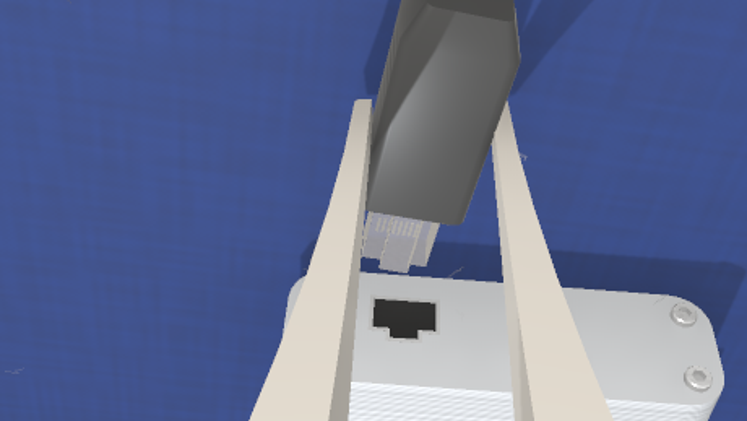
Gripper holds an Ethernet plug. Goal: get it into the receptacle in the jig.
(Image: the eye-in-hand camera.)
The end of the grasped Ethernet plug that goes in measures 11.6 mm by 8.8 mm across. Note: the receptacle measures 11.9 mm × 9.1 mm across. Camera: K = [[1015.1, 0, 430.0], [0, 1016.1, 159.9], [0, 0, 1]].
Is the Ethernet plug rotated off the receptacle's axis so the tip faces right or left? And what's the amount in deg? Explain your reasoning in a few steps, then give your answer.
Tip at (394, 249)
50 mm back along its center line: (461, 25)
If it were straight, that would be at (418, 17)
The difference has a component of 42.9 px right
At about 6.75 px/mm, that's 42.9 / 6.75 = 6.4 mm
Its tail end leans asin(6.4 / 50) = 7° that way, so its tip points left
So: Left, 7°
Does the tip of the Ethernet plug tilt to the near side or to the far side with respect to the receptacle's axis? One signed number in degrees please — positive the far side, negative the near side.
0
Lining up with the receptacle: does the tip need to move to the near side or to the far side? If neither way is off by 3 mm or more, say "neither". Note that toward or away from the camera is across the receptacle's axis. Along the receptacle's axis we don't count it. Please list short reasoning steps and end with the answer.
Tip at (394, 249), receptacle at (404, 314)
Gap along the axis ≈ 16.1 mm
Pushed straight in, it lands at (387, 307)
Its miss has a component of 5.9 px to the far side
Scale that way ≈ 4.07 px/mm
Offset = 5.9 / 4.07 = 1.4 mm
So: neither
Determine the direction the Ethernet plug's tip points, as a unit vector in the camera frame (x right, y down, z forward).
[-0.22, 0.72, 0.66]
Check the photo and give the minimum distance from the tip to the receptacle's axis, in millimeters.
3.7 mm
